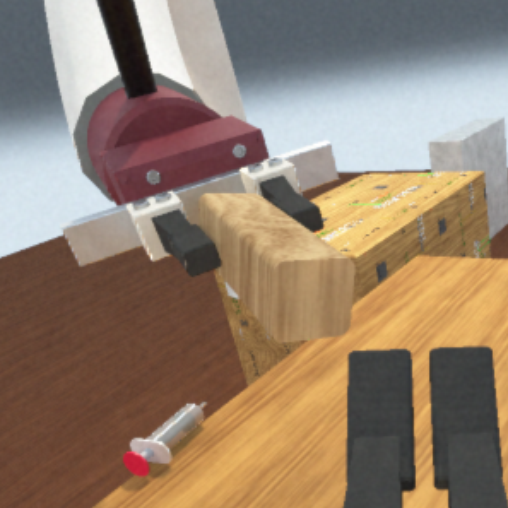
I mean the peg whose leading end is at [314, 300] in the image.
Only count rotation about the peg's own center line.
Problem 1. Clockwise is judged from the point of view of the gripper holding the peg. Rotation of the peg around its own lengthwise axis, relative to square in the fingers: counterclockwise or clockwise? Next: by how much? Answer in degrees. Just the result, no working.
Counterclockwise, 18 degrees

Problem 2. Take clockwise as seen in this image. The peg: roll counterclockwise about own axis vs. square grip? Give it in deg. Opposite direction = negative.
-18

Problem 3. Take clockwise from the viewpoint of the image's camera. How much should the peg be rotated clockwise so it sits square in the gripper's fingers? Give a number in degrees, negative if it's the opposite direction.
-18

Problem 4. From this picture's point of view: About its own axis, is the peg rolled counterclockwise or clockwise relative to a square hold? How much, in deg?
Clockwise, 18 degrees
